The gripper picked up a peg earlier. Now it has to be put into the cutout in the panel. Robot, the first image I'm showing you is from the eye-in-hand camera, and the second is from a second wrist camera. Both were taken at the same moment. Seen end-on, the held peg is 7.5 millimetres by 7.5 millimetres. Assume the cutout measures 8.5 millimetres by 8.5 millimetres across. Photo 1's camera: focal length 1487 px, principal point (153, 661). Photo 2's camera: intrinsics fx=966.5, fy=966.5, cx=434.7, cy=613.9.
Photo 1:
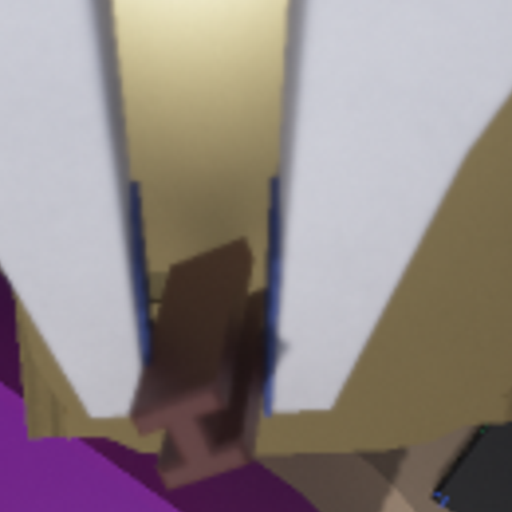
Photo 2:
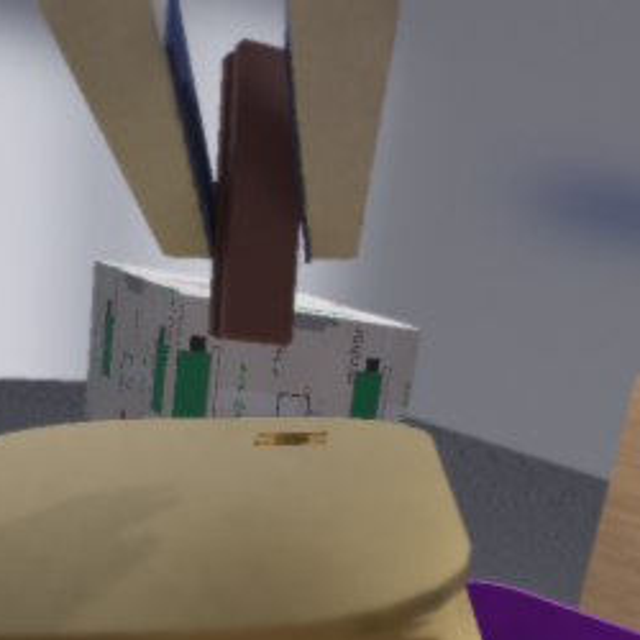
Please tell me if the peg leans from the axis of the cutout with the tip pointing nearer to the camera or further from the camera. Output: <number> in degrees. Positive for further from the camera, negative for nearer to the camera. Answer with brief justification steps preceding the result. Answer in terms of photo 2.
If it were straight, the peg would be seen about 85° from end-on
It's seen about 91° from end-on
Its back end leans 91 - 85 = 6° further from the camera, so its tip points nearer to the camera
Answer: -6
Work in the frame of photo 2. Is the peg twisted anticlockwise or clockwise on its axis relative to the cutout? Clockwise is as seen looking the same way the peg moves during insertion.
anticlockwise
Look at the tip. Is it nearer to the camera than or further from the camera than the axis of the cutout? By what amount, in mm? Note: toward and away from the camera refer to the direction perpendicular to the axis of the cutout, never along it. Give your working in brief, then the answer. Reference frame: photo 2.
Photo 2: tip at (249, 341), cutout at (291, 438)
Photo 1: tip at (223, 284), cutout at (186, 311)
Let g be the gap along the axis, d the offset away from photo 2's camera, and s the offset to the right in photo 2
s ≈ -4.2 mm
In photo 2 it looks 10.6 mm out along the axis: 0.98 g + 0.18 d = 10.6
In photo 1 it looks -2.4 mm out along the axis: 0.32 g + 0.94 d + 0.11 s = -2.4
Solving: g = 11.9 mm, d = -6.1 mm
Answer: 6.1 mm nearer
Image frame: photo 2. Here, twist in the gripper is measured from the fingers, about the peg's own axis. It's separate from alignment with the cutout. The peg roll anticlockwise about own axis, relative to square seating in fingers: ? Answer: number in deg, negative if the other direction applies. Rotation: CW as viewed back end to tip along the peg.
+22
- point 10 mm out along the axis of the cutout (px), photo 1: (187, 345)
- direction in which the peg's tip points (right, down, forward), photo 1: [0.13, -0.62, 0.78]
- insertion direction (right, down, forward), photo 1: [0.01, -0.53, 0.85]
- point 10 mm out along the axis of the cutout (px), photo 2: (287, 353)
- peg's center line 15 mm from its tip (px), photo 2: (258, 197)
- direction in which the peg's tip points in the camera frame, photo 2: [-0.11, 0.97, 0.24]
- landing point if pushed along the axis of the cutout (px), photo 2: (256, 448)
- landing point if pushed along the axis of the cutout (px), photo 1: (220, 247)
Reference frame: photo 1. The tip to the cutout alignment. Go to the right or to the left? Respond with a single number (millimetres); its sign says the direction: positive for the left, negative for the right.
+3.7
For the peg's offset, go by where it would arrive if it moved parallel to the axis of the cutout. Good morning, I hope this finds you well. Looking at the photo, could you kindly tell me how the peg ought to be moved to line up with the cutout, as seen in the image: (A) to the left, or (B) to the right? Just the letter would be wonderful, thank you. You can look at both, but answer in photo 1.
A
